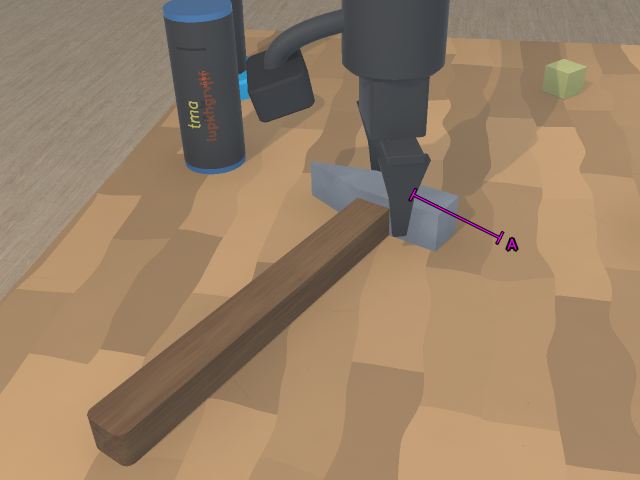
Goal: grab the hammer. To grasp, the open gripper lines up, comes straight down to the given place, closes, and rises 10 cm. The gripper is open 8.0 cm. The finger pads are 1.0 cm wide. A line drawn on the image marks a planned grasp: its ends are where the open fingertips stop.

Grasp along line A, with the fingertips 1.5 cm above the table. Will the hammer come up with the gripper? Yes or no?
No
